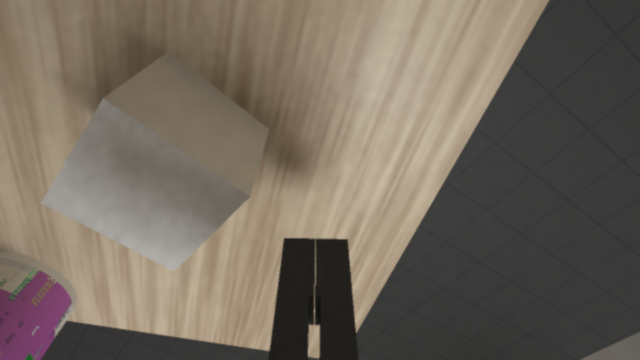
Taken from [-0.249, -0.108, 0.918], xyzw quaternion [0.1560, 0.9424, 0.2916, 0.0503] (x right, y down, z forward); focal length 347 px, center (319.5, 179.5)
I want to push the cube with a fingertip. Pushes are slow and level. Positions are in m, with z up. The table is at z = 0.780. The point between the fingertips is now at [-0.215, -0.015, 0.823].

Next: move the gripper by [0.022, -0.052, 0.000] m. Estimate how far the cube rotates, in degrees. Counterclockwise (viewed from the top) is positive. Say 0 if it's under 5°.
42

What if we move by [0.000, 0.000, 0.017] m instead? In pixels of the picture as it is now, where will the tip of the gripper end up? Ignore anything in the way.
[314, 289]

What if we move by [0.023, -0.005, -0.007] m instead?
[258, 244]

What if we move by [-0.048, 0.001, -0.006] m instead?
[436, 213]

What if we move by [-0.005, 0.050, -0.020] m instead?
[357, 286]

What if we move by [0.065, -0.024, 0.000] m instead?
[135, 249]

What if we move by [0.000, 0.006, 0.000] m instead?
[320, 263]

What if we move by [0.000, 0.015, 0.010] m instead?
[328, 297]
